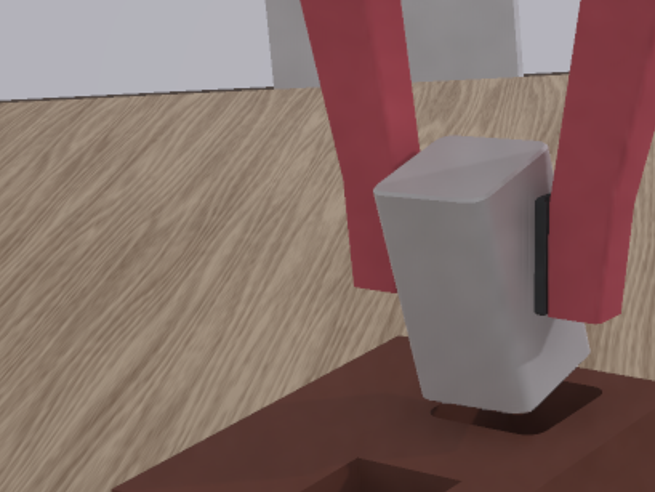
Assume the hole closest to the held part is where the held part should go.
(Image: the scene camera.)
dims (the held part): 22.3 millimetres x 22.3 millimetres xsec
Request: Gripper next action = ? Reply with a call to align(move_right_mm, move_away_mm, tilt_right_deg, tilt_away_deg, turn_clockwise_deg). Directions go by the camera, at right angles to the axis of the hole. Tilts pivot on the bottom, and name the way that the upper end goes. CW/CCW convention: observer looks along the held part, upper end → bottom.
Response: align(1.3, 5.0, 7, 7, 0)
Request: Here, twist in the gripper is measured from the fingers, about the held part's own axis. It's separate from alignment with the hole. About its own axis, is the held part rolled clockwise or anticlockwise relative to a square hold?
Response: Clockwise
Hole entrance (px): (516, 401)
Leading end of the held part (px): (507, 374)
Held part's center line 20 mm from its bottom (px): (483, 268)
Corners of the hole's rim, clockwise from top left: (422, 414), (498, 369), (610, 389), (536, 437)
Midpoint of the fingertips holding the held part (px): (484, 299)
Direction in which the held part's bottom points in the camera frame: [0.21, 0.91, 0.37]
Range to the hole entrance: 35.5 cm
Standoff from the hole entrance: 0.0069 m
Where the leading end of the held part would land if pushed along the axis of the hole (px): (509, 413)
